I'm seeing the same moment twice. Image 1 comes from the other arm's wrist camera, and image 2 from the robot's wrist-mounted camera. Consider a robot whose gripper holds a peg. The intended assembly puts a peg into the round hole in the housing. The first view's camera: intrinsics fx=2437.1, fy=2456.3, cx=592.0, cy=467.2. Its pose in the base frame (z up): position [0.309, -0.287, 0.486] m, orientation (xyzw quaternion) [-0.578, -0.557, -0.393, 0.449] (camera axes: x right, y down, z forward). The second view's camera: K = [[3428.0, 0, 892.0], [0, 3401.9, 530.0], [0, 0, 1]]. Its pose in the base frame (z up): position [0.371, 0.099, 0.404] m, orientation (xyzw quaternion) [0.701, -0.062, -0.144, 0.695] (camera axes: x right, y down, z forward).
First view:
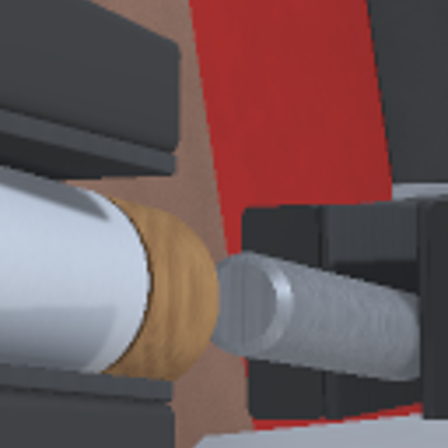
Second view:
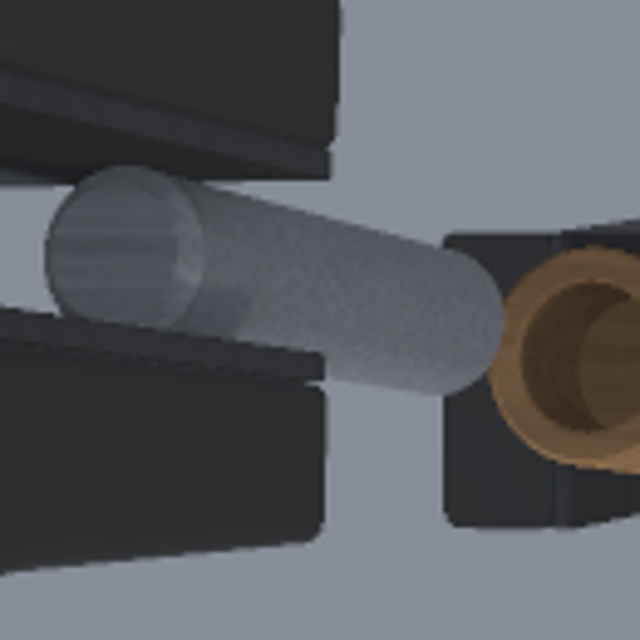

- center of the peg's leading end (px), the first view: (240, 303)
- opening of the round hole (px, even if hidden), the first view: (136, 300)
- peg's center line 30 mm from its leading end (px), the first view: (368, 330)
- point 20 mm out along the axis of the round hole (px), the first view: (243, 320)
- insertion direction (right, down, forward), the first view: [-0.29, -0.02, -0.96]
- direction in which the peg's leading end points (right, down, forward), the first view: [-0.29, -0.02, -0.96]
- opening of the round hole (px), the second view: (588, 356)
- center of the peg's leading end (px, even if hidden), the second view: (442, 323)
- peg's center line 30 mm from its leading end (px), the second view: (206, 272)
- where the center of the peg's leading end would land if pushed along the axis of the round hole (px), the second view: (566, 350)
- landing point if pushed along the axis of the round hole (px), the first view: (132, 280)

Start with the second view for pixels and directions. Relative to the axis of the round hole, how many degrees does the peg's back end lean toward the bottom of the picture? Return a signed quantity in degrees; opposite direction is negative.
0

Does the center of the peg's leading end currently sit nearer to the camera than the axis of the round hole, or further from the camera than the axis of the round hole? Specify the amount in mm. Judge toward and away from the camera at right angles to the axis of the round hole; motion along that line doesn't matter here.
further, 1.6 mm

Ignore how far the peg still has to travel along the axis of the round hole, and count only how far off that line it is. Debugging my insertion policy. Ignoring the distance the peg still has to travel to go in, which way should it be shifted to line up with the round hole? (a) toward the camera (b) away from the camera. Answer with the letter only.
a
